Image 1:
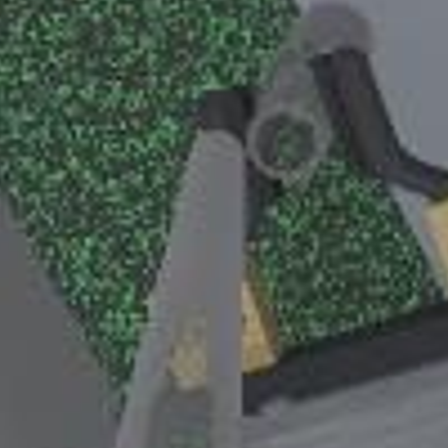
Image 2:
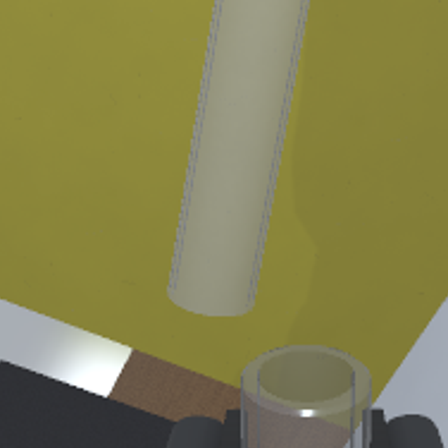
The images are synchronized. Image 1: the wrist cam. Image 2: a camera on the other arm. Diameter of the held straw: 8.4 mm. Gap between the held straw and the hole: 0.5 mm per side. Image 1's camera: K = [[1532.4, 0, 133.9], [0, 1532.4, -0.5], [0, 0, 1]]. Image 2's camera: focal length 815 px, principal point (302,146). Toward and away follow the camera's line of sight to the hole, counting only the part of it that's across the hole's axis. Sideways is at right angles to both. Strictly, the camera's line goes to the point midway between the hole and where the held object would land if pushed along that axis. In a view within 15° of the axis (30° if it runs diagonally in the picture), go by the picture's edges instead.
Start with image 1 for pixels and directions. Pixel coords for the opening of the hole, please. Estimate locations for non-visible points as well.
(286,142)
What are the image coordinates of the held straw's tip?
(217,158)
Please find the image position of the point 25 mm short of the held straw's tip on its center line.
(213,186)
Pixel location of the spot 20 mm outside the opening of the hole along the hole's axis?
(269,178)
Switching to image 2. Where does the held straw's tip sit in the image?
(210,297)
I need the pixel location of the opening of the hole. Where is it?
(306,374)
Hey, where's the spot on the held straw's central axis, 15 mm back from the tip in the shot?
(236,149)
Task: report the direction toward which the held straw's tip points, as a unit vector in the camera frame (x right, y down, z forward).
[-0.18, 0.96, 0.19]
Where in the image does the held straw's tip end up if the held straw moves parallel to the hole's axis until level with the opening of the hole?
(212,360)
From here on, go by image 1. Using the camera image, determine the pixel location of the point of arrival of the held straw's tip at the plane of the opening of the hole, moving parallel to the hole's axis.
(224,146)
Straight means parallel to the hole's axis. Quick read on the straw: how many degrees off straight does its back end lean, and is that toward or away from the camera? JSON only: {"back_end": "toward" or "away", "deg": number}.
{"back_end": "toward", "deg": 10}
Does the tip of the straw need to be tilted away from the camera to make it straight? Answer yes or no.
no
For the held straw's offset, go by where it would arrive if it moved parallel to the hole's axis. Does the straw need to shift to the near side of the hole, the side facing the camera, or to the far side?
near
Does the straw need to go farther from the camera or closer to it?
Closer to the camera, by 5.4 mm.
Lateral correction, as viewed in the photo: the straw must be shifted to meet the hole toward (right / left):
Right
